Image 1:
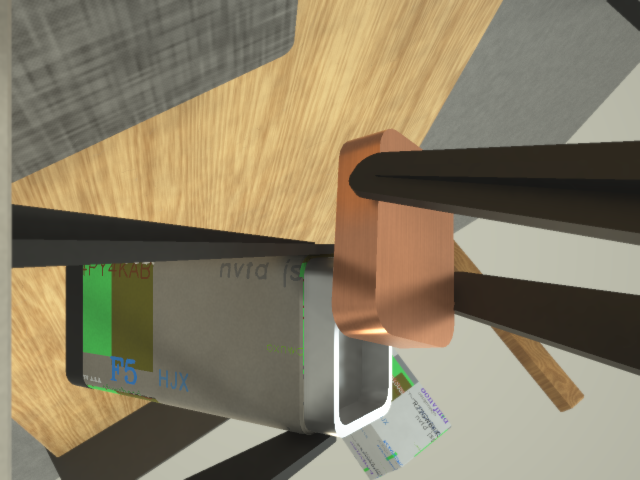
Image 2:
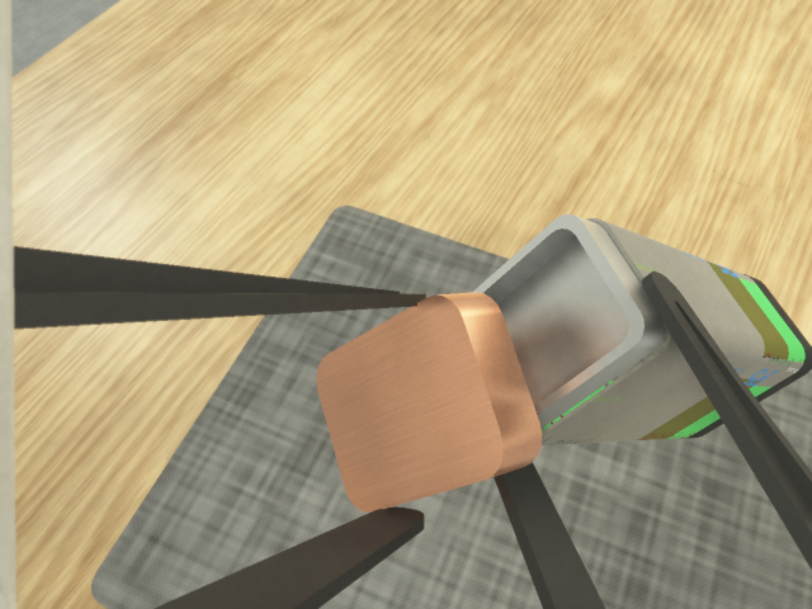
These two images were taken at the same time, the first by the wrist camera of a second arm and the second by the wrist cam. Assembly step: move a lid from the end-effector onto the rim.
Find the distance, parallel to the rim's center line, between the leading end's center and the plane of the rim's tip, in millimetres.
4.7 mm
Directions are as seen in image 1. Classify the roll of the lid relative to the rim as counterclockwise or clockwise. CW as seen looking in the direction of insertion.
clockwise
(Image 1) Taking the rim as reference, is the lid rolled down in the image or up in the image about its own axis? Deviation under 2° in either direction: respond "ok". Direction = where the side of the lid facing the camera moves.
up
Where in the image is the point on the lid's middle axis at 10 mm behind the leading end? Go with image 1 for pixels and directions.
(411, 241)
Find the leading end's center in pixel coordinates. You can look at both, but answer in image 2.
(438, 402)
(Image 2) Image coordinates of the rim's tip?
(528, 331)
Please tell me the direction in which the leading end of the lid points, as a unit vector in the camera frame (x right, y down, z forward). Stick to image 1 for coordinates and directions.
[-0.77, 0.13, 0.62]
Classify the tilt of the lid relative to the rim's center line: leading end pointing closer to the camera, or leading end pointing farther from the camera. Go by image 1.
farther
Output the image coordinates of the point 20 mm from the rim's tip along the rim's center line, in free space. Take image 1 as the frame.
(436, 348)
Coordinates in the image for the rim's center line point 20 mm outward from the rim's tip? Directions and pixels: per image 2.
(469, 322)
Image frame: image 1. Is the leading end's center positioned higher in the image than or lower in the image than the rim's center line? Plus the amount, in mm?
higher, 25.2 mm
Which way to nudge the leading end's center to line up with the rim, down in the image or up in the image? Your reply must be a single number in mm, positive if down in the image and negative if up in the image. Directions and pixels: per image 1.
25.2
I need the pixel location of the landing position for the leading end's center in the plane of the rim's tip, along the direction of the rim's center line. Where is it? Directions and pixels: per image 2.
(451, 402)
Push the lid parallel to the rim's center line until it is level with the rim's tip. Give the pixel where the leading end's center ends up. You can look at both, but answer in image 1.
(362, 246)
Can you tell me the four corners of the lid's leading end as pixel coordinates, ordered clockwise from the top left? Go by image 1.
(339, 131), (415, 180), (413, 351), (329, 333)
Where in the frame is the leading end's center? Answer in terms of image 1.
(377, 246)
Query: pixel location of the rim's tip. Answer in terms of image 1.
(365, 341)
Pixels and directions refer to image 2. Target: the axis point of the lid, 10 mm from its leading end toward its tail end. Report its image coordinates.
(406, 408)
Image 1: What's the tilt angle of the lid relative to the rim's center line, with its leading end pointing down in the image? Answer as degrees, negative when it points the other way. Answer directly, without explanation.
7
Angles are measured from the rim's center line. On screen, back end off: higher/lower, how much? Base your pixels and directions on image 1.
Higher, 7°
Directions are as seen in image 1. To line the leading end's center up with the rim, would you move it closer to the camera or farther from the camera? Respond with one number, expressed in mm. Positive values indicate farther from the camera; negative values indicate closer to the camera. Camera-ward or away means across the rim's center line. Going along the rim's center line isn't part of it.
4.5
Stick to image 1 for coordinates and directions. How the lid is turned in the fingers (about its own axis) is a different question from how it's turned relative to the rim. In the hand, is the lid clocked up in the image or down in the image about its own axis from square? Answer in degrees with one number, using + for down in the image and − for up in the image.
23
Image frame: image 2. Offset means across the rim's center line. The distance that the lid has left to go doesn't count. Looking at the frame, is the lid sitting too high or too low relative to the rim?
Too low
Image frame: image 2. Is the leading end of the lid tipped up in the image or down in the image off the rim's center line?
up
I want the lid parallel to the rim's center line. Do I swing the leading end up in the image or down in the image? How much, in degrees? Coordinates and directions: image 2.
down, 9°
